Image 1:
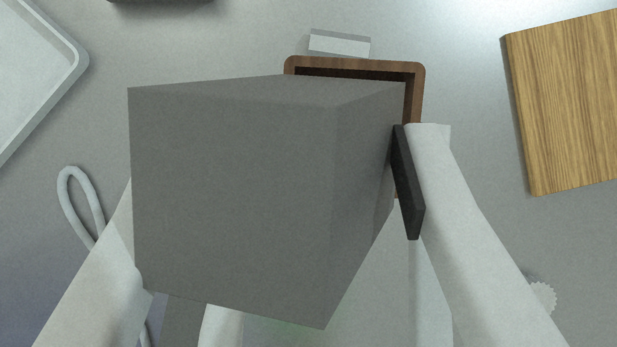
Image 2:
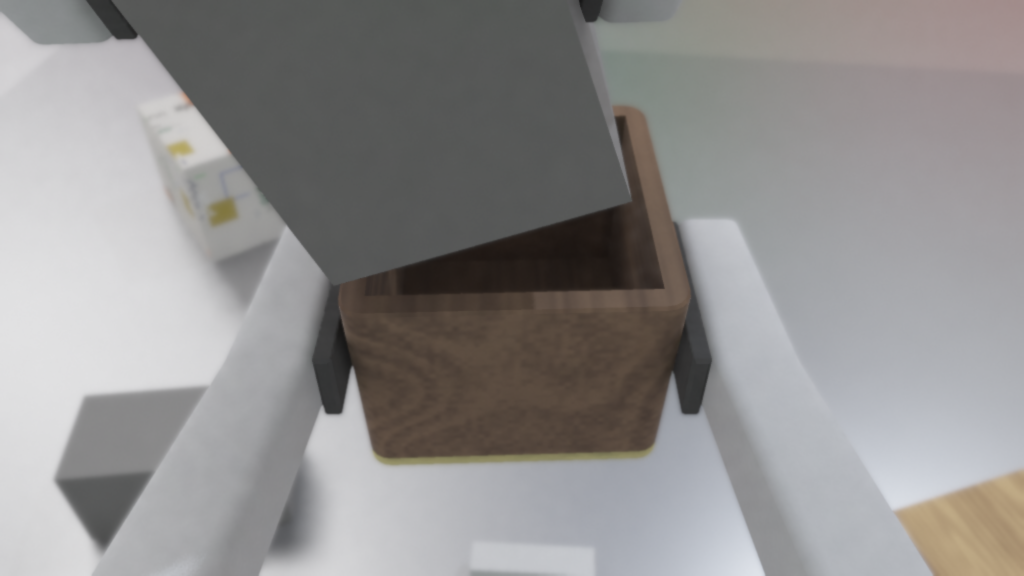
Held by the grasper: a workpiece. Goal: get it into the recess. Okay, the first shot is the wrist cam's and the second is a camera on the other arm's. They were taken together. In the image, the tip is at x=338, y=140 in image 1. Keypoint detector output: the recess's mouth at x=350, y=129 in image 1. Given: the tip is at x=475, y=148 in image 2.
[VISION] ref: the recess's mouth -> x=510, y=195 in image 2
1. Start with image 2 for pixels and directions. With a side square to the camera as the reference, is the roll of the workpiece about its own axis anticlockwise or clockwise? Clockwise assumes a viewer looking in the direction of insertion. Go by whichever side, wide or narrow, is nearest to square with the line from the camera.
clockwise
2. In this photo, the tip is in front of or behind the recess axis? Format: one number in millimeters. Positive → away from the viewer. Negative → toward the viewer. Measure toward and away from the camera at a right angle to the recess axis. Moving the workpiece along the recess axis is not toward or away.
-2.0
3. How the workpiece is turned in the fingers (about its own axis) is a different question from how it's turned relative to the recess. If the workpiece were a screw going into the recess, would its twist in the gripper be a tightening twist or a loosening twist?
It would be a tightening twist of 4 degrees.
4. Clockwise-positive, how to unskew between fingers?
-4°
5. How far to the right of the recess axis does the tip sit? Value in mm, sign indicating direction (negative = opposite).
-4.5
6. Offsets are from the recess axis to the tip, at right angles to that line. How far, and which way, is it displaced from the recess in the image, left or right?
4.5 mm left
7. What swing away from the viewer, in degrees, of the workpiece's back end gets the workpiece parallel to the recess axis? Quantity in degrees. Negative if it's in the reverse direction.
1
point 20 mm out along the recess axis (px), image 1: x=358, y=140
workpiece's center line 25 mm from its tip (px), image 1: x=311, y=155
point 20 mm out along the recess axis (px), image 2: x=510, y=68
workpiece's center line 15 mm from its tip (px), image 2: x=428, y=52
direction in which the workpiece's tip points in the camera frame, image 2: [0.33, 0.63, 0.71]
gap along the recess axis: 9.6 mm
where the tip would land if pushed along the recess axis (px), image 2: x=477, y=205
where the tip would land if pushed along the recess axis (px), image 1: x=335, y=135
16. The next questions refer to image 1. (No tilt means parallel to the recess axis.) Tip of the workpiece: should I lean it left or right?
Left.
